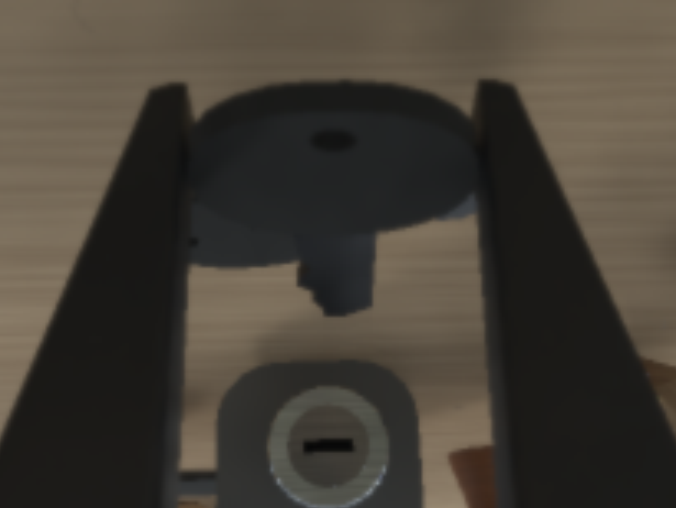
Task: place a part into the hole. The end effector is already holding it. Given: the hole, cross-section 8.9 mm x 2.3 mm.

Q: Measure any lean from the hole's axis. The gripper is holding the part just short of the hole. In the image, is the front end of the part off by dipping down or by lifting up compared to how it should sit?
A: down
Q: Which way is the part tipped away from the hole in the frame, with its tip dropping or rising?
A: dropping
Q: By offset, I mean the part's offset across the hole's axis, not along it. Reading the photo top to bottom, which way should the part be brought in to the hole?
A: Toward the bottom
